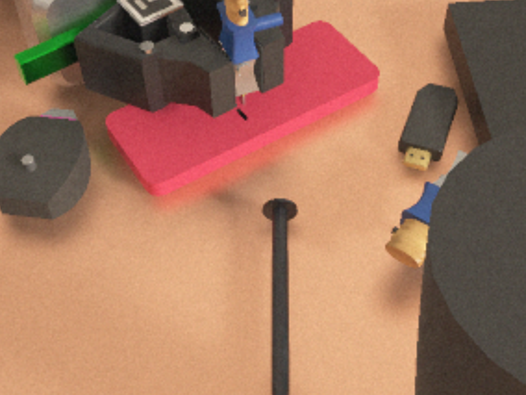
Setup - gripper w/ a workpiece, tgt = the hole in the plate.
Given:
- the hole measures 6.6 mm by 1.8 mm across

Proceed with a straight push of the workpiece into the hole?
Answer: No. Twist the workpiece 12.7° counterclockwise, as seen from its upper end. Then push it straight in.
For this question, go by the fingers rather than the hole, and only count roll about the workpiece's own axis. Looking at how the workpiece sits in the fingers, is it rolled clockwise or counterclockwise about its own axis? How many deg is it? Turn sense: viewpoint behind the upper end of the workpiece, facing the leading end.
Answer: Can't tell exactly from this view: somewhere between 23.0° clockwise and 12.0° counterclockwise. A closer look or another angle would help.
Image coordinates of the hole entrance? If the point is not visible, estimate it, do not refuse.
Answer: [241, 114]
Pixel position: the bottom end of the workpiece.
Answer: [241, 99]
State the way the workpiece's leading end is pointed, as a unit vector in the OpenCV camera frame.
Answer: [0.06, 0.64, 0.76]
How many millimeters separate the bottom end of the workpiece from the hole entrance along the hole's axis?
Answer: 7.5 mm
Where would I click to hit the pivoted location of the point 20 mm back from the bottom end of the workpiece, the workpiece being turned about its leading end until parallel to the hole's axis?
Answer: [239, 56]
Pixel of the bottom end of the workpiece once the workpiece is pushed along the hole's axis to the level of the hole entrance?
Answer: [241, 114]
